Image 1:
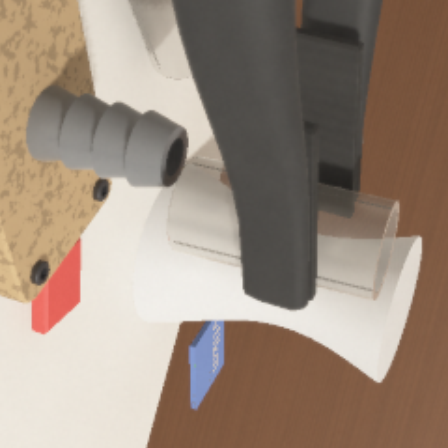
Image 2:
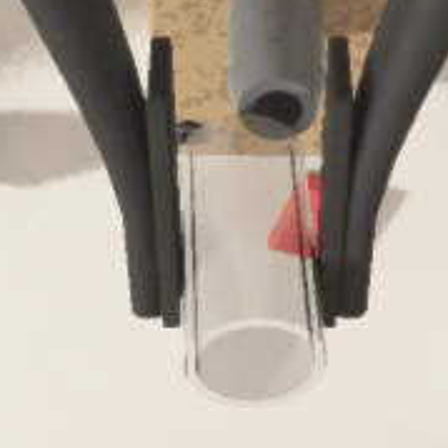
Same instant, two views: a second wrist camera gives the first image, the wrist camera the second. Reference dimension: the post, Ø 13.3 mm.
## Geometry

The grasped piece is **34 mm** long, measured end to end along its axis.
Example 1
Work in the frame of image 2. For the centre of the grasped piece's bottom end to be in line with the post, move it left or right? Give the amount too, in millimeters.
5 mm right
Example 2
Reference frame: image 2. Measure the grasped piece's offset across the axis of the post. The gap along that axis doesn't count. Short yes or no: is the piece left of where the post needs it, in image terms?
Yes
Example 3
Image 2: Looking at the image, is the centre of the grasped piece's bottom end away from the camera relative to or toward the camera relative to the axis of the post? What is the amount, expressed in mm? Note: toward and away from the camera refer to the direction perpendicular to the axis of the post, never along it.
5 mm away
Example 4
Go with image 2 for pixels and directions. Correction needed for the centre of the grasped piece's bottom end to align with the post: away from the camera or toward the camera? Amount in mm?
5 mm toward
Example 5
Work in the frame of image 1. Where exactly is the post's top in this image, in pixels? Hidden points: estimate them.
(174, 157)
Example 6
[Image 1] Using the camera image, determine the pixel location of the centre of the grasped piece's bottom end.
(186, 203)
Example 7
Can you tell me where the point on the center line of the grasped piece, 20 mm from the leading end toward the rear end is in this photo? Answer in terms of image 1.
(300, 230)
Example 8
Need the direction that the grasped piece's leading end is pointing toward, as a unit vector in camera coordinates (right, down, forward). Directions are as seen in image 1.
[-0.95, -0.22, 0.19]
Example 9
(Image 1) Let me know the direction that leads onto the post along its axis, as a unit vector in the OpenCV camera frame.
[-0.94, -0.26, 0.23]
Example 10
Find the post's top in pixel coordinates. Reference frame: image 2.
(277, 110)
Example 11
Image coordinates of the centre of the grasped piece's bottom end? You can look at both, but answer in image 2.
(242, 159)
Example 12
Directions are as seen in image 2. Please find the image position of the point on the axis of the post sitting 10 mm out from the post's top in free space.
(278, 162)
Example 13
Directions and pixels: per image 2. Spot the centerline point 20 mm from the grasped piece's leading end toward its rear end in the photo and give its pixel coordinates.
(249, 272)
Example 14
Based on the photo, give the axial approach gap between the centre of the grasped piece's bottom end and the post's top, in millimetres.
4
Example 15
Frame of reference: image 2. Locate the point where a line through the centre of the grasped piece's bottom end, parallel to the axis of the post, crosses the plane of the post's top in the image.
(242, 140)
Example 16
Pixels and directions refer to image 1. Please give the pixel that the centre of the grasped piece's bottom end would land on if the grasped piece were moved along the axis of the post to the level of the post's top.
(165, 197)
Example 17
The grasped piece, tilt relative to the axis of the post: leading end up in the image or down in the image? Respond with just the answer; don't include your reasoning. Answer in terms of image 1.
down
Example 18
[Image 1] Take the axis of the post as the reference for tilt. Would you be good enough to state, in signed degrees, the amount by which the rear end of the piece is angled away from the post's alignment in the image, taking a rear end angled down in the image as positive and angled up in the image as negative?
-2°
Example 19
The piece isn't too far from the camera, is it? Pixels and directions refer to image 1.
Yes, it is.
